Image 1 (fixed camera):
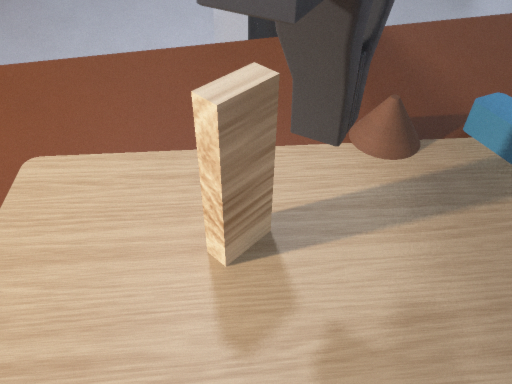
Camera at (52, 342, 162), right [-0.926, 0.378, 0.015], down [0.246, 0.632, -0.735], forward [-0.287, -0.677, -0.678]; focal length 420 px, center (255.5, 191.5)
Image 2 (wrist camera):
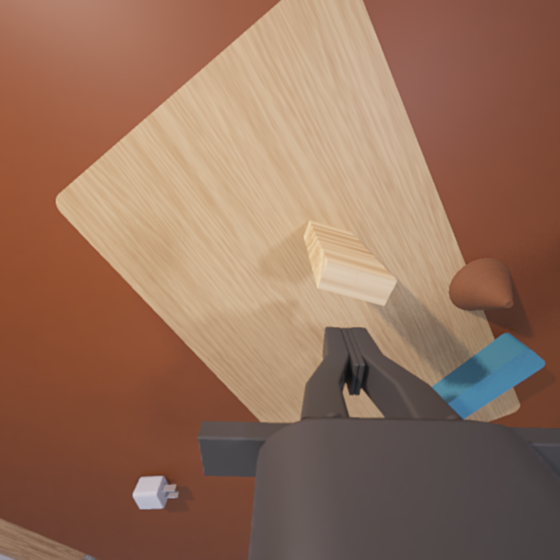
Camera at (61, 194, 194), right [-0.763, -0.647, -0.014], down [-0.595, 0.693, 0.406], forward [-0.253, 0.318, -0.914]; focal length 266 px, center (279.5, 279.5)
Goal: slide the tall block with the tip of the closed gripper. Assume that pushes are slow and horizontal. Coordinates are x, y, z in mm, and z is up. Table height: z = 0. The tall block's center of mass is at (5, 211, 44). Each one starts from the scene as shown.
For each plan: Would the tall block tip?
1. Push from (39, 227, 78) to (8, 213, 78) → Yes.
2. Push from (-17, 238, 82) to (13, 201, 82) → Yes.
